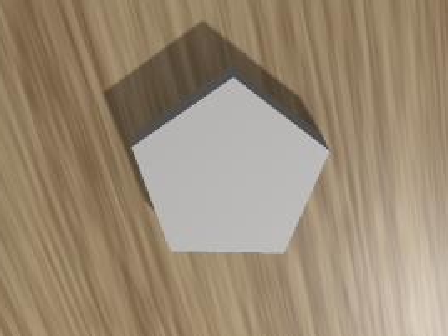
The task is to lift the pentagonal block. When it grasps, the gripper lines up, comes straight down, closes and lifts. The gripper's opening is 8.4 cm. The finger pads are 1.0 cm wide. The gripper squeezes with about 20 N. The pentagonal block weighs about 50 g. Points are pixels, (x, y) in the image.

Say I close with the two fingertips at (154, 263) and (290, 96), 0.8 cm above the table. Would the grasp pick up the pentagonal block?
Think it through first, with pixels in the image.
Way in: clear.
The fingers overlap it by 1.0 cm from their tips.
Width at the pads: 6.5 cm
Once gripped, the pads press on it head-on.
Weight: about 50 g
Center of mass: (229, 170), 0.3 cm horizontally from the middle of where it's gripped
The pads can hold that.
Answer: Yes.
